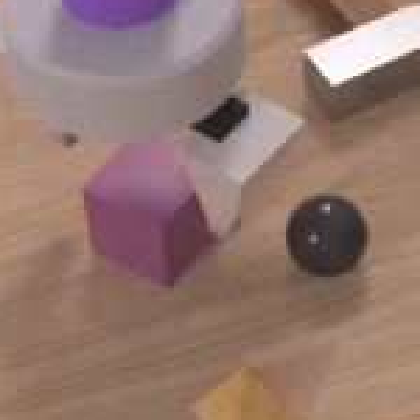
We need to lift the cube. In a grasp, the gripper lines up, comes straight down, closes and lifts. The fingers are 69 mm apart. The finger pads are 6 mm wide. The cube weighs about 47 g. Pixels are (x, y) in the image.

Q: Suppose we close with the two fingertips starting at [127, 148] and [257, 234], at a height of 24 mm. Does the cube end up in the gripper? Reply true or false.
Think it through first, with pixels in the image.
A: Way in: clear.
The fingers overlap it by 13 mm from their tips.
Width at the pads: 37 mm
Once gripped, the pads press on it head-on.
Weight: about 47 g
Center of mass: [153, 208], 13 mm horizontally from the middle of where it's gripped
The pads can hold that.
Answer: true
